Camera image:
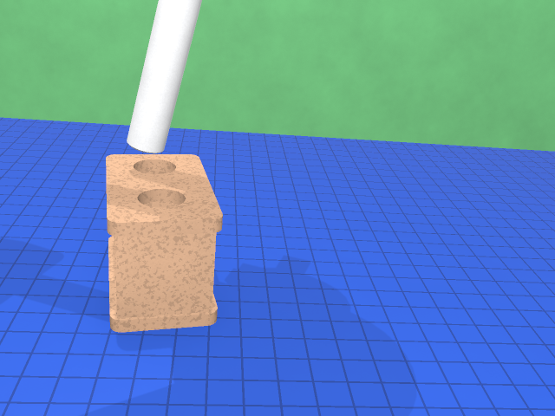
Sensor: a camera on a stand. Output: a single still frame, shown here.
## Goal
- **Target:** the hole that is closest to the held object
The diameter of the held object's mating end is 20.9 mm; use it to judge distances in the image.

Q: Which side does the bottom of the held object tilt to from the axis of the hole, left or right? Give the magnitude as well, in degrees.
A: Left, 12°

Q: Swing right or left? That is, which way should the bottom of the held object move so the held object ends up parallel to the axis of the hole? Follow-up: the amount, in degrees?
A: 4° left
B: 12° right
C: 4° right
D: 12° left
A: B

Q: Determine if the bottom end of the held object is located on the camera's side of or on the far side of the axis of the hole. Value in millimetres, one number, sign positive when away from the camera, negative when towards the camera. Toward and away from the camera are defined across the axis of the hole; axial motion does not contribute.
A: -6.6

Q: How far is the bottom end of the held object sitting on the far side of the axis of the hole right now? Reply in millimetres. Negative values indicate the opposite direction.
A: -6.6
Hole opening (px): [154, 166]
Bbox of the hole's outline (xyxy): [133, 159, 175, 174]
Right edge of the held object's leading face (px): [161, 150]
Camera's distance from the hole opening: 35.7 cm
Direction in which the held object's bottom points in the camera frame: [-0.30, 0.87, 0.38]
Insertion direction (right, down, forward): [-0.09, 0.91, 0.41]

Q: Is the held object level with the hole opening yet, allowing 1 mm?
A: No
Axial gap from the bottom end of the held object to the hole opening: 14.3 mm
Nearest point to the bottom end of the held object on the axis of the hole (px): [155, 142]
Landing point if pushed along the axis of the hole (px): [145, 170]
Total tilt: 13°
